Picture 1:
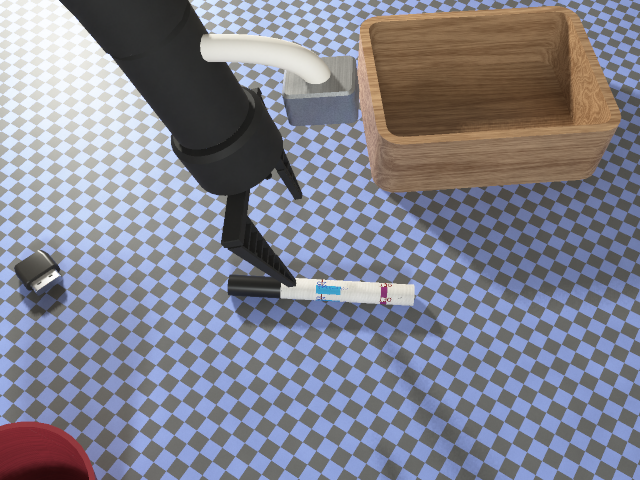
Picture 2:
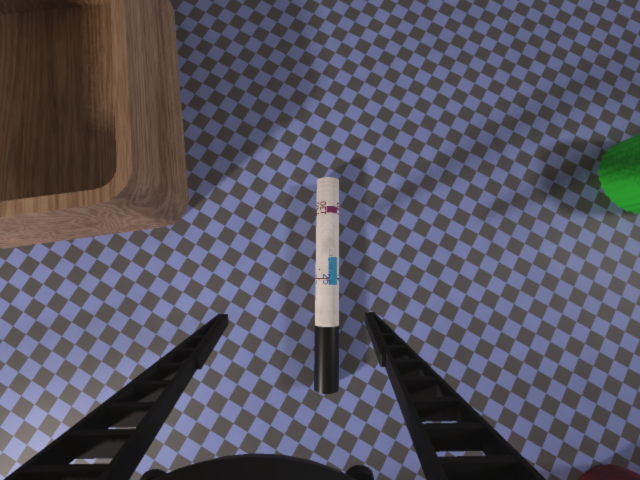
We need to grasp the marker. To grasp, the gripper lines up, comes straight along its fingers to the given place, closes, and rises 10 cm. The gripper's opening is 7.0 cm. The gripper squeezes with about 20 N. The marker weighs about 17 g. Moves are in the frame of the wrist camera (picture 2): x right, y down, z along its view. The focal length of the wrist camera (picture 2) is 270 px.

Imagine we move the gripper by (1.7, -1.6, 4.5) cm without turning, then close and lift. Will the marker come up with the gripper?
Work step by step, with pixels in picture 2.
Open fingertips: (276, 275) and (378, 274)
Their height above the table: 0.9 cm
Way in: clear.
The fingers overlap it by 0.9 cm from their tips.
Width at the pads: 1.5 cm
Once gripped, the pads press on it about 5° from head-on.
Weight: about 17 g
Center of mass: (327, 280)
The pads can hold that.
Answer: Yes
